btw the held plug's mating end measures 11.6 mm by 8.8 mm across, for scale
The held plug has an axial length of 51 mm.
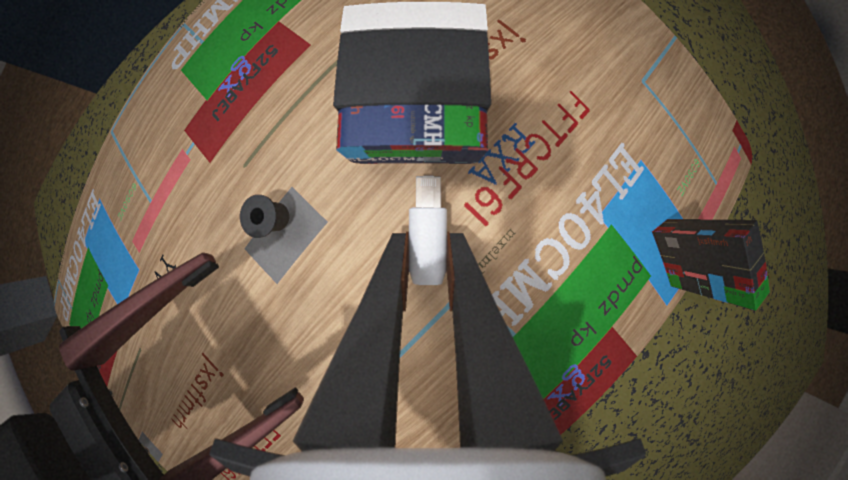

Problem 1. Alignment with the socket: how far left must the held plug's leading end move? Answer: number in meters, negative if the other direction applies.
-0.0001

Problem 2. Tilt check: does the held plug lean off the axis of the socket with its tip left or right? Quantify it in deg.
0°

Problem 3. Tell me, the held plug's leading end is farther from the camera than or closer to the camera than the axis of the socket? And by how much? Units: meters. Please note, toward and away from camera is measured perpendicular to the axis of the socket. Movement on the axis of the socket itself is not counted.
Hard to tell from this view: somewhere between 0.0040 m closer and 0.0070 m farther. A closer look or another angle would help.

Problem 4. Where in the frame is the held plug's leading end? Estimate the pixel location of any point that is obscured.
[428, 177]

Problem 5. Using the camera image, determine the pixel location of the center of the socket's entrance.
[428, 159]

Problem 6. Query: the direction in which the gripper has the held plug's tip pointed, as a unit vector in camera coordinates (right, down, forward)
[0.01, -1.00, -0.06]

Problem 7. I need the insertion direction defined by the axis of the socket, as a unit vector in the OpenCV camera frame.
[0.01, -1.00, -0.06]

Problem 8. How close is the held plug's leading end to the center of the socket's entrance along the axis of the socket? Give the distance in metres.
0.0088 m

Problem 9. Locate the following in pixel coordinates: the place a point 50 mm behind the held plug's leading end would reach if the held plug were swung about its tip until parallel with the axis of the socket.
[427, 280]

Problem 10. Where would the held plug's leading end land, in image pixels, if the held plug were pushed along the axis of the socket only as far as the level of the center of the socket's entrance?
[428, 159]
